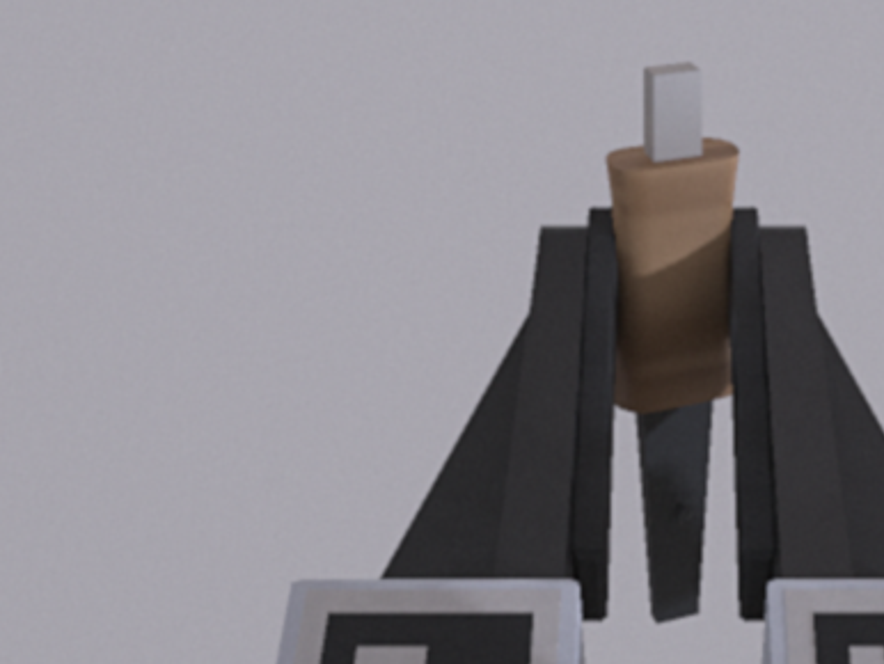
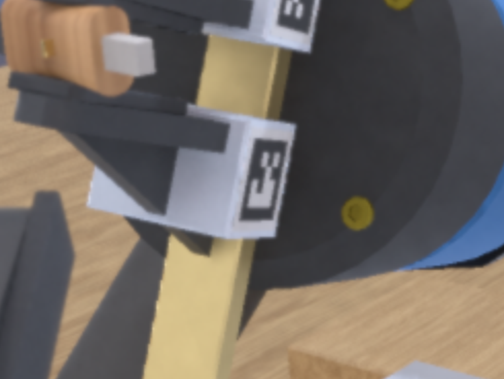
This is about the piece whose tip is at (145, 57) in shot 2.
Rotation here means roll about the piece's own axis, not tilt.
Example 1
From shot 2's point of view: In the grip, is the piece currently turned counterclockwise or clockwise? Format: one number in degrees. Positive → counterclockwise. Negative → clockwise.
21

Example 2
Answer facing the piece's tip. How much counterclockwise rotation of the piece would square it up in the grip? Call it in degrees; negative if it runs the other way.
-21
